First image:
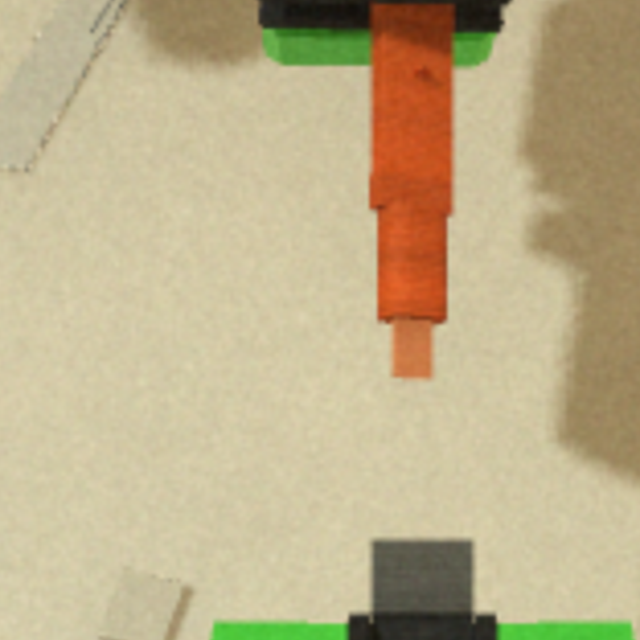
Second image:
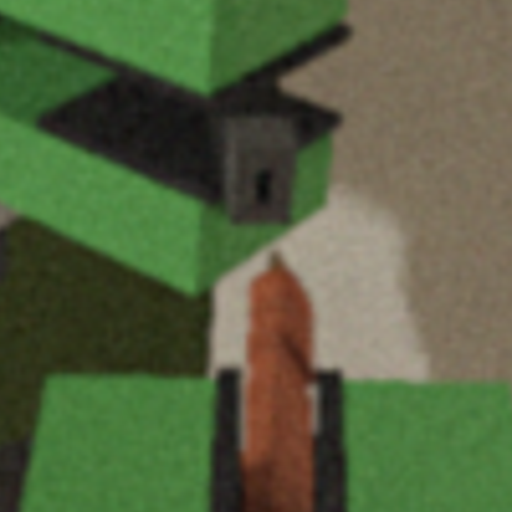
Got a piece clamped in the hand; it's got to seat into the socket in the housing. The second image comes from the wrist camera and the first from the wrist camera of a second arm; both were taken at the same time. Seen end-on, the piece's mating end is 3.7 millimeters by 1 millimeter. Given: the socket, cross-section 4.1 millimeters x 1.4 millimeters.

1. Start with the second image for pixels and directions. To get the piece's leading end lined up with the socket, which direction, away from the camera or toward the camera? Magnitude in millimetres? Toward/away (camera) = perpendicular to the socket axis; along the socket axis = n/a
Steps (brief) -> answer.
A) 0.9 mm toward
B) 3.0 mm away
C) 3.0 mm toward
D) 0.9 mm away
The second image: tip at (281, 265), socket at (264, 187)
The first image: tip at (412, 378), socket at (422, 546)
Let g be the gap along the axis, d the offset away from the second image's camera, and s the offset to the right in the second image
s ≈ -0.2 mm
In the second image it looks 7.1 mm out along the axis: 0.52 g + 0.85 d = 7.1
In the first image it looks 15.0 mm out along the axis: 0.99 g - 0.05 d - 0.16 s = 15.0
Solving: g = 15.1 mm, d = -0.9 mm
Answer: D

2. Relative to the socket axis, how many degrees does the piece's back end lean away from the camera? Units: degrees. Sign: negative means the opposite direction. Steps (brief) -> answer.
Tip at (281, 265)
30 mm back along its center line: (279, 482)
If it were straight, that would be at (335, 484)
The difference has a component of 12.2 px toward the camera
At about 10.01 px/mm, that's 12.2 / 10.01 = 1.2 mm
Its back end leans asin(1.2 / 30) = 2° that way, so its tip points away from the camera
Answer: -2

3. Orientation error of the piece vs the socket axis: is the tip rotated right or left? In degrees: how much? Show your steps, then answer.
Tip at (281, 265)
30 mm back along its center line: (279, 482)
If it were straight, that would be at (335, 484)
The difference has a component of 53.6 px left
At about 13.41 px/mm, that's 53.6 / 13.41 = 4.0 mm
Its back end leans asin(4.0 / 30) = 8° that way, so its tip points right
Answer: Right, 8 degrees
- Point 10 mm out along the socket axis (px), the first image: (422, 435)
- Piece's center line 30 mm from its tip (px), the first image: (412, 63)
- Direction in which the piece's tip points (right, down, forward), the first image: [0.00, 1.00, -0.09]
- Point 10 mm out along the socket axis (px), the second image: (278, 243)
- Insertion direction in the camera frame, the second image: [-0.12, -0.49, 0.86]
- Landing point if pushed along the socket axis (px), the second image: (260, 179)
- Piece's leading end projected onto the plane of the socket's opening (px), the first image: (412, 545)
